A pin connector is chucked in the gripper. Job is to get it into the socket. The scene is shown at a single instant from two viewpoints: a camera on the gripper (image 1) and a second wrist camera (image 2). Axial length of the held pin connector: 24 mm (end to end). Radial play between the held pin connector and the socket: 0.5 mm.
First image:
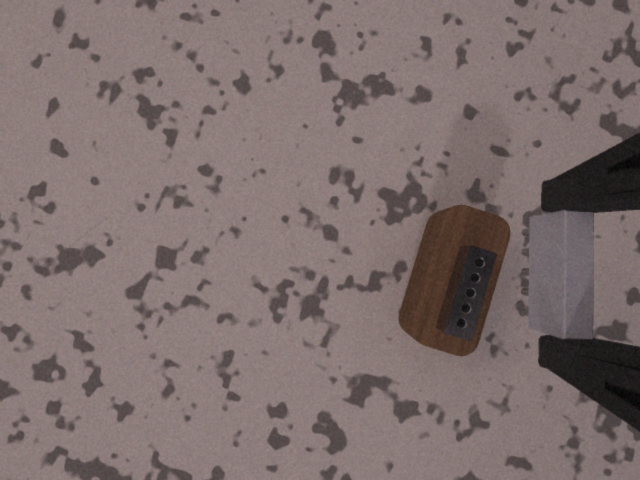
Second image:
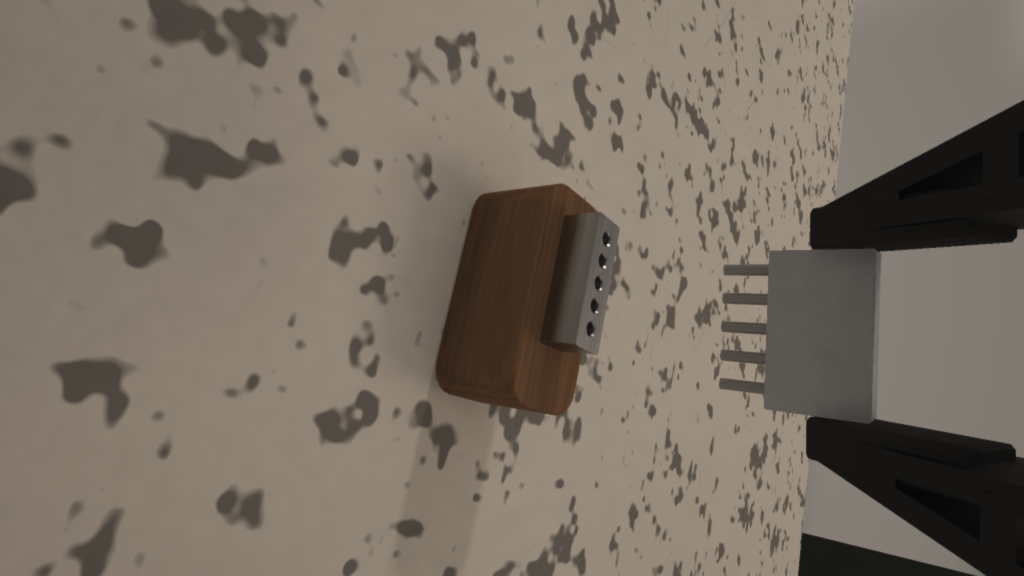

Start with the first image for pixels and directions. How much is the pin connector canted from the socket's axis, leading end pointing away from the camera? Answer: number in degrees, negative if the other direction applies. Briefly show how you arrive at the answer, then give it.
If it were straight, the pin connector would be seen about 26° from end-on
It's seen about 25° from end-on
Its back end leans 26 - 25 = 1° nearer to the camera, so its leading end points further from the camera
So: 1
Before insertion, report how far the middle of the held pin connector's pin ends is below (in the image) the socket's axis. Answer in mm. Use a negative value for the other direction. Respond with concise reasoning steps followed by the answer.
Leading end at (524, 271), socket at (470, 292)
Gap along the axis ≈ 28.0 mm
Pushed straight in, it lands at (482, 268)
Its miss has a component of 26.0 px toward the top of the picture
Scale that way ≈ 3.11 px/mm
Offset = 26.0 / 3.11 = 8.4 mm
So: -8.4
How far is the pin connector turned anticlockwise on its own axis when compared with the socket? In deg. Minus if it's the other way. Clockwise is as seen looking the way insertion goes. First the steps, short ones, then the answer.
Across its leading end, its midline runs from (524, 315) to (525, 228)
Matched to the socket, that would run from (512, 313) to (536, 230)
So it's rolled about 15° anticlockwise
So: 15
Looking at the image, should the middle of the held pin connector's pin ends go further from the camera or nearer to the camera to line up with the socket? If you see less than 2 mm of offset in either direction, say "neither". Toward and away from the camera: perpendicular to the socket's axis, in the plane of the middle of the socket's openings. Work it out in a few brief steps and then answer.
The first image: leading end at (524, 271), socket at (470, 292)
The second image: leading end at (723, 326), socket at (598, 283)
Let g be the gap along the axis, d the offset away from the first image's camera, and s the offset downward in the first image
s ≈ -8.3 mm
In the first image it looks 11.7 mm out along the axis: 0.35 g + 0.93 d + 0.07 s = 11.7
In the second image it looks 22.0 mm out along the axis: 0.86 g - 0.51 d + 0.09 s = 22.0
Solving: g = 28.0 mm, d = 2.7 mm
So: nearer
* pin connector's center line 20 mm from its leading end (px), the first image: (569, 274)
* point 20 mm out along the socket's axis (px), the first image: (497, 299)
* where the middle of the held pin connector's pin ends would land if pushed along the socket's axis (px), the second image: (588, 320)
